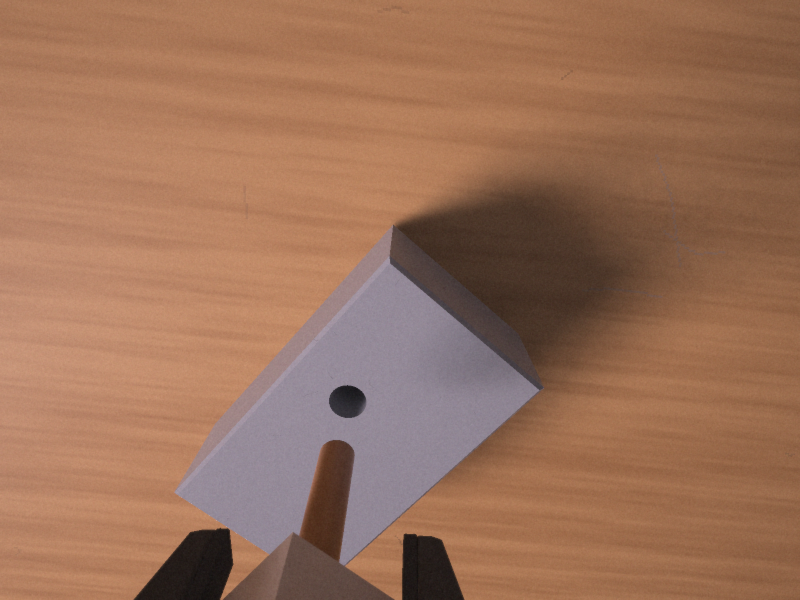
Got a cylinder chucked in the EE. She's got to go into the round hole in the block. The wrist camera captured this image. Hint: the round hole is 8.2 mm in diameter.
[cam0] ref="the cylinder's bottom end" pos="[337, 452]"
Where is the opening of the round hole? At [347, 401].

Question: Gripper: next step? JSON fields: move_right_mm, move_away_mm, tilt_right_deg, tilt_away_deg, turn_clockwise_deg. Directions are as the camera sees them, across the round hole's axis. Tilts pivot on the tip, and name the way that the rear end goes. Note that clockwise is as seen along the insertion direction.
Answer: {"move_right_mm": 0.0, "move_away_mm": -0.3, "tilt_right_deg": 0, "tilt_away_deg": 0, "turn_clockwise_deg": 0}
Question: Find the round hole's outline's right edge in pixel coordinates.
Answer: [366, 405]
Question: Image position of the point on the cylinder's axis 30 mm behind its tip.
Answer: [310, 590]
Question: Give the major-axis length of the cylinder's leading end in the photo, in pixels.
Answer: 29 px
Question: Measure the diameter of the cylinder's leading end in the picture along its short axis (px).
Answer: 24 px
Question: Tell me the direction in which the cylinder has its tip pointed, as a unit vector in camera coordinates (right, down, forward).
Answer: [0.01, -0.35, 0.94]
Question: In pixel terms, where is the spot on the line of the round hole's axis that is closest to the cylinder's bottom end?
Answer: [337, 451]
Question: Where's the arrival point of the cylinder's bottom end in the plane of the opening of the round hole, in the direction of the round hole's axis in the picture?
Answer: [347, 403]
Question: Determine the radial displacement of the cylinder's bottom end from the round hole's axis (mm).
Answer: 0.3 mm
